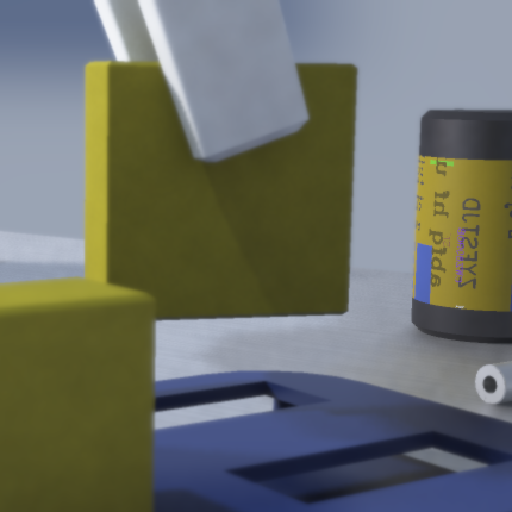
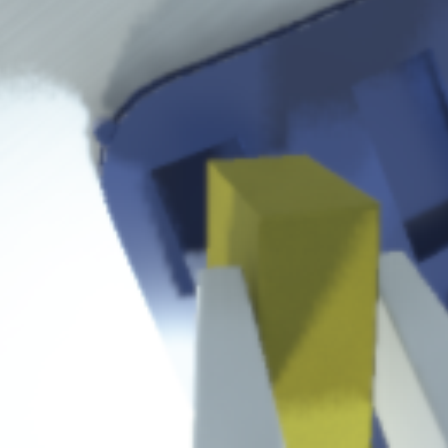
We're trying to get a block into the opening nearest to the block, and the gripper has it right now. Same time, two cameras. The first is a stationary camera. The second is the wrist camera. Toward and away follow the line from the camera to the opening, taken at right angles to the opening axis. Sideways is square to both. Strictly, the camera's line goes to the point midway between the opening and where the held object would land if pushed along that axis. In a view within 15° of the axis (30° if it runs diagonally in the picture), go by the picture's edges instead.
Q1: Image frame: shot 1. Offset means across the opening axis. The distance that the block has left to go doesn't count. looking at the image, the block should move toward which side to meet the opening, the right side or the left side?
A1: the left side
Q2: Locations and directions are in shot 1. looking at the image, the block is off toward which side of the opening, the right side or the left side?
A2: the right side
